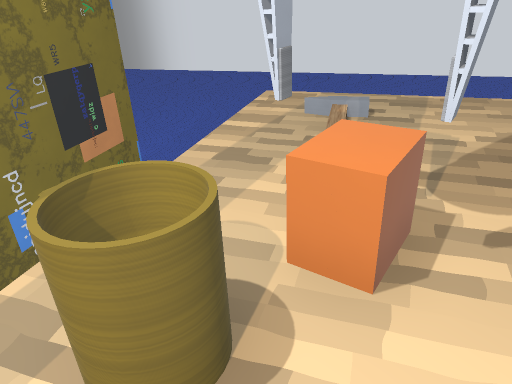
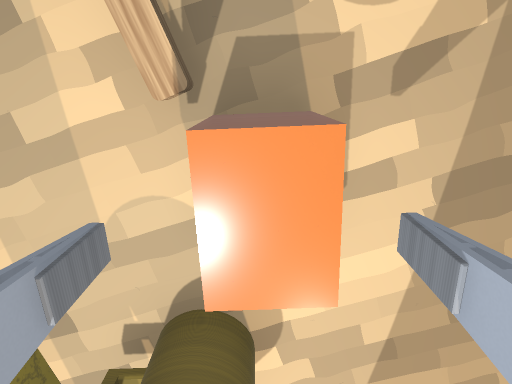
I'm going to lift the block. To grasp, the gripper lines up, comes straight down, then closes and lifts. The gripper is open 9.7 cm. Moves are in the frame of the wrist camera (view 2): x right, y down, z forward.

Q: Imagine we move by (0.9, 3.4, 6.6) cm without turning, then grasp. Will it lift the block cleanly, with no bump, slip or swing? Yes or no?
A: No

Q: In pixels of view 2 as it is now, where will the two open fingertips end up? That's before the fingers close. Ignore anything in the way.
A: (181, 285) and (360, 279)

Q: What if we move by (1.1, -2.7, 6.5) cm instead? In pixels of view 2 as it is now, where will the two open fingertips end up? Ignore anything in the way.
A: (185, 173) and (364, 167)

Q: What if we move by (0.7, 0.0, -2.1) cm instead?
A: (97, 253) and (461, 242)

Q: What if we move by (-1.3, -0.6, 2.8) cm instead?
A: (109, 216) and (338, 209)

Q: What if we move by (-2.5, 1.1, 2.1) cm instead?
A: (69, 259) and (310, 252)

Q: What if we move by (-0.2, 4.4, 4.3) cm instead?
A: (147, 320) and (353, 314)

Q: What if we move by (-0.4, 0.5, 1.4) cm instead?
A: (114, 249) and (370, 241)

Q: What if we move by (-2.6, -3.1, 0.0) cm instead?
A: (32, 147) and (321, 137)
